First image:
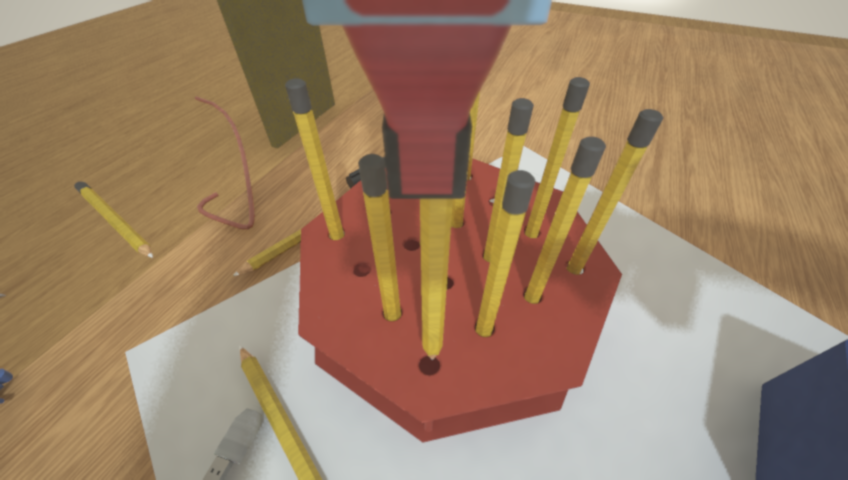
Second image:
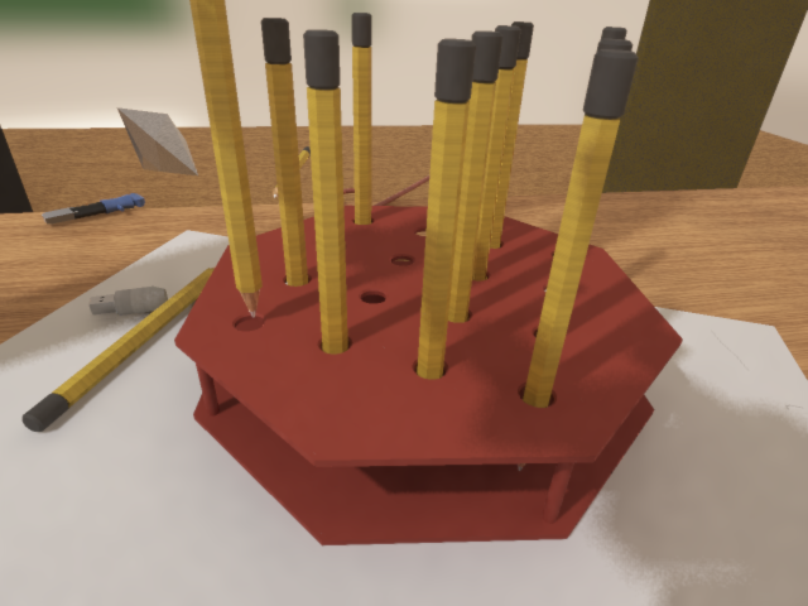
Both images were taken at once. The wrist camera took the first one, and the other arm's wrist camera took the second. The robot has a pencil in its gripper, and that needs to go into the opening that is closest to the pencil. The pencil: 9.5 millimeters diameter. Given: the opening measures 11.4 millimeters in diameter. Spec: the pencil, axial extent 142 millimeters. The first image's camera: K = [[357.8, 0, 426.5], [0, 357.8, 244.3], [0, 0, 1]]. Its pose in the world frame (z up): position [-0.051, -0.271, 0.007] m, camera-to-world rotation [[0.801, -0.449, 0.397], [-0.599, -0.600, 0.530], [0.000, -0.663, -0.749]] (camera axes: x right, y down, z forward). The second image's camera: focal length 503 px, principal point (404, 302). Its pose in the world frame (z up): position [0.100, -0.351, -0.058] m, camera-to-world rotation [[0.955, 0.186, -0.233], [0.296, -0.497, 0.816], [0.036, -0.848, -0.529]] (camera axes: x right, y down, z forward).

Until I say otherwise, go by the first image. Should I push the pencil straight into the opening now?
Not yet. Move the pencil 1 mm left and 2 mm to the near side. Then guide it straight in.
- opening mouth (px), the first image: (429, 363)
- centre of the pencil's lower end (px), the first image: (432, 358)
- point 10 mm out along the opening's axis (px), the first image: (429, 355)
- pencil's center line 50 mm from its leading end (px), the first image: (433, 306)
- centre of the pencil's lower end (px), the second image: (253, 316)
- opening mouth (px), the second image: (249, 321)
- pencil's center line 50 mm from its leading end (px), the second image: (235, 194)
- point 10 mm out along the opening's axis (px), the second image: (246, 300)
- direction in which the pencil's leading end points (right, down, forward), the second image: [-0.04, 0.85, 0.53]
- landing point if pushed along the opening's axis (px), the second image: (254, 322)
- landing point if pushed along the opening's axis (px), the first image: (432, 360)
